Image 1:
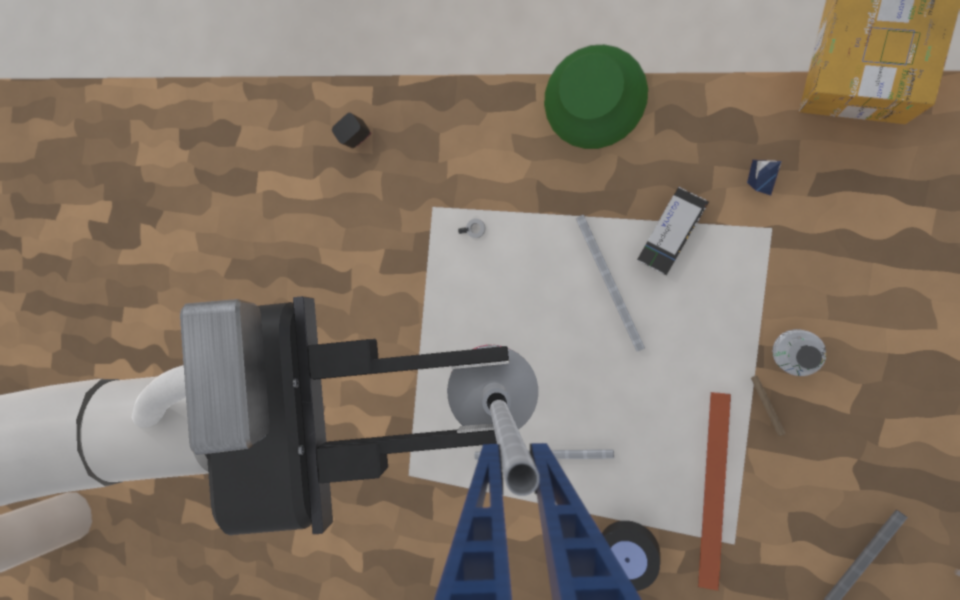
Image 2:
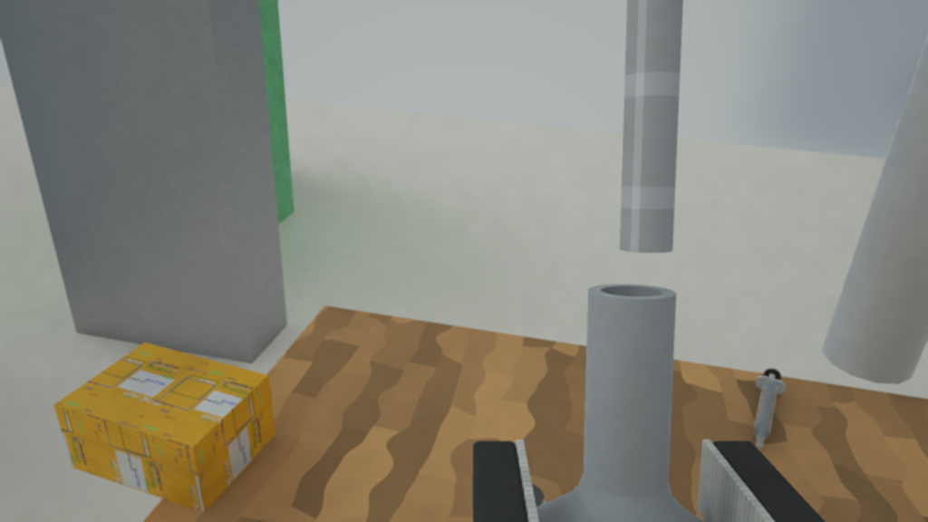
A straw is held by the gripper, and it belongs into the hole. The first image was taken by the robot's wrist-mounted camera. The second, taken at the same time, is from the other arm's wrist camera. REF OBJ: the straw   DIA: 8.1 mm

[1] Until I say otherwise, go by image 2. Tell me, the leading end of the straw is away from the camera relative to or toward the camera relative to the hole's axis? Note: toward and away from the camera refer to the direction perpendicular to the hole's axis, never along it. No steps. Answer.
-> away
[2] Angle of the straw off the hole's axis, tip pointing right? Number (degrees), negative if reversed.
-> 0
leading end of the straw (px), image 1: [498, 408]
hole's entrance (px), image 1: [496, 402]
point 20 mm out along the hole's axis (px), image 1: [498, 407]
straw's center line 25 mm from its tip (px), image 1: [501, 416]
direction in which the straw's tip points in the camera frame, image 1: [-0.01, 0.06, 1.00]
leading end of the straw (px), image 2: [645, 249]
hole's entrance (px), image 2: [631, 291]
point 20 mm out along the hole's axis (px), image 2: [636, 163]
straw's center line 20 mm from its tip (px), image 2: [650, 120]
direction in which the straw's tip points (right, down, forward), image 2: [0.00, 0.99, 0.13]
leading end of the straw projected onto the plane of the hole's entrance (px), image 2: [644, 290]
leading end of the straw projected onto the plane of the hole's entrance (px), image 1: [498, 407]
